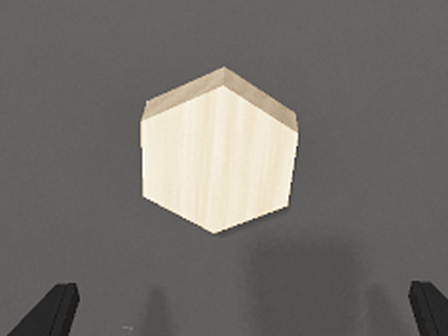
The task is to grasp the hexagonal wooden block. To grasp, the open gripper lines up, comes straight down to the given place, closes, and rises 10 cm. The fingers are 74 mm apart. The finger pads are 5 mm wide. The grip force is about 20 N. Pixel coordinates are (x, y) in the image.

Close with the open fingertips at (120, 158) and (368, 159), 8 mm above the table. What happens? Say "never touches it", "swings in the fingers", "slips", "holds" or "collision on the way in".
holds
